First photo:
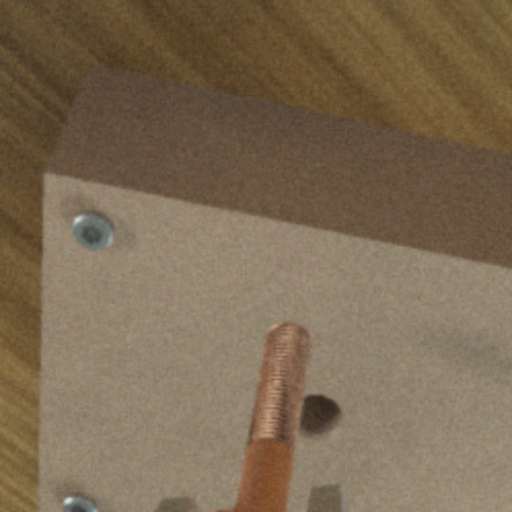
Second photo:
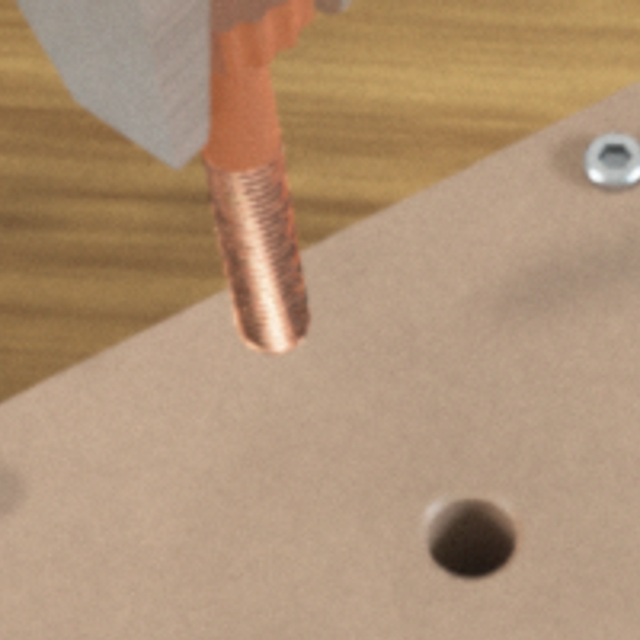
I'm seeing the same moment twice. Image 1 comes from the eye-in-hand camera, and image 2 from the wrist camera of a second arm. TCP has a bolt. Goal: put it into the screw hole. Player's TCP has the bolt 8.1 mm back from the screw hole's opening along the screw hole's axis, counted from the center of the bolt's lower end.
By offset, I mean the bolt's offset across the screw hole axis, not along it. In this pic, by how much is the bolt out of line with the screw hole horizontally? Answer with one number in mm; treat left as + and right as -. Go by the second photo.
+11 mm
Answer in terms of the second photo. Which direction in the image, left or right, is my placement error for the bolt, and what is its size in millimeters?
Left, 11 mm
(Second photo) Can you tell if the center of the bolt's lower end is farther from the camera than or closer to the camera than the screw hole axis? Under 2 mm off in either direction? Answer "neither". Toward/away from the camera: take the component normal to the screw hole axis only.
farther
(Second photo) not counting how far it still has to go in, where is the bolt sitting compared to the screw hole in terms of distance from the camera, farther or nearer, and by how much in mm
farther, 13 mm
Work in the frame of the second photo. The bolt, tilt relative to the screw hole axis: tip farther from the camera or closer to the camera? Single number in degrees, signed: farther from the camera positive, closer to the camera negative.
0.0
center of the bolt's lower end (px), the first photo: [289, 339]
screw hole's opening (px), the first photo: [316, 417]
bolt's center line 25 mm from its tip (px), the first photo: [264, 489]
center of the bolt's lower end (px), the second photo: [273, 324]
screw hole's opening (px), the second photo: [471, 534]
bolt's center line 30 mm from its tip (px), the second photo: [221, 37]
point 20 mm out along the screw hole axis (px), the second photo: [456, 373]
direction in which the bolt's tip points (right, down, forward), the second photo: [-0.04, 0.41, 0.91]
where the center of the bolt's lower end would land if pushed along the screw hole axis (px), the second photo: [285, 389]
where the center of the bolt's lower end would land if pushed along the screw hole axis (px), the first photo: [296, 297]
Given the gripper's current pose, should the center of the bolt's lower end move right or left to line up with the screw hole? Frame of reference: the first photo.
right
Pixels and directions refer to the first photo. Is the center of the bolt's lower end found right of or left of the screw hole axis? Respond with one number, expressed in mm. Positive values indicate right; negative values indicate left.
-4
